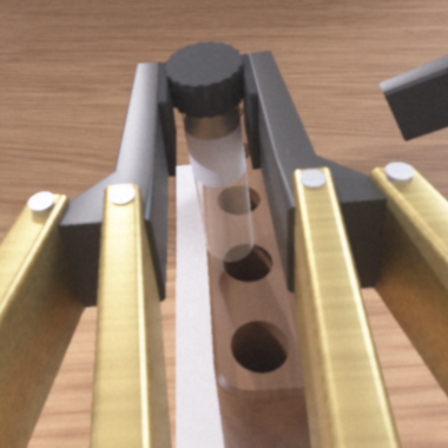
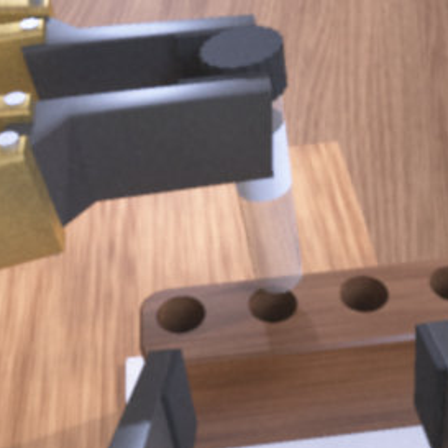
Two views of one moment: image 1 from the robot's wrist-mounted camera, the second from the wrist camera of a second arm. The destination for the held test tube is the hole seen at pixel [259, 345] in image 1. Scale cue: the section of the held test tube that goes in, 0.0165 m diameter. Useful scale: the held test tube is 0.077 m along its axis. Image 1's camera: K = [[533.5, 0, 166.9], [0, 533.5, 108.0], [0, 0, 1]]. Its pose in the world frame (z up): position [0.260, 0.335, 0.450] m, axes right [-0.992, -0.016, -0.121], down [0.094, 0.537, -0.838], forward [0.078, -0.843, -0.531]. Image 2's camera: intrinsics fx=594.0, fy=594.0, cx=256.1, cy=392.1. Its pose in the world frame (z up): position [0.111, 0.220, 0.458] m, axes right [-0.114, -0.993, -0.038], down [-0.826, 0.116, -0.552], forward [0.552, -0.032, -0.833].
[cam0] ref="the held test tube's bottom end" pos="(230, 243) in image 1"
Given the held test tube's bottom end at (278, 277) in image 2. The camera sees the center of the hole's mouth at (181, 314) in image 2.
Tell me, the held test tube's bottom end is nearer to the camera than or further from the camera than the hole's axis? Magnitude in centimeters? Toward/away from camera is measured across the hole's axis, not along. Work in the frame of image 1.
further, 3.50 cm

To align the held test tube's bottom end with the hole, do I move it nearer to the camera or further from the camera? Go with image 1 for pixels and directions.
nearer

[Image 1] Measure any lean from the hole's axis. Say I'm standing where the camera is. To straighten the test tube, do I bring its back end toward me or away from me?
Away

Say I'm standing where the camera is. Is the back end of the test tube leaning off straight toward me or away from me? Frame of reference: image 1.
Toward

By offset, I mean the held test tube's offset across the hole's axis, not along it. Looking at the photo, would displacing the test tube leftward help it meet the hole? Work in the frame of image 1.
No
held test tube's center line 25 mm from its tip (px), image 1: (222, 195)
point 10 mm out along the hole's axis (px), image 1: (258, 325)
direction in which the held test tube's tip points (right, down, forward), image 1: [0.16, 0.77, 0.62]
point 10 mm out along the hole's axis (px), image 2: (176, 294)
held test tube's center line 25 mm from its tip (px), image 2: (269, 219)
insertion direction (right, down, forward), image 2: [0.04, 0.55, 0.83]
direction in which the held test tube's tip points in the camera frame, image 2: [0.15, 0.57, 0.81]
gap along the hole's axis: 0.69 cm
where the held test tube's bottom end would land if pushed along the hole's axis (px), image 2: (278, 291)
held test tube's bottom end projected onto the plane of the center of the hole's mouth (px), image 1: (231, 257)
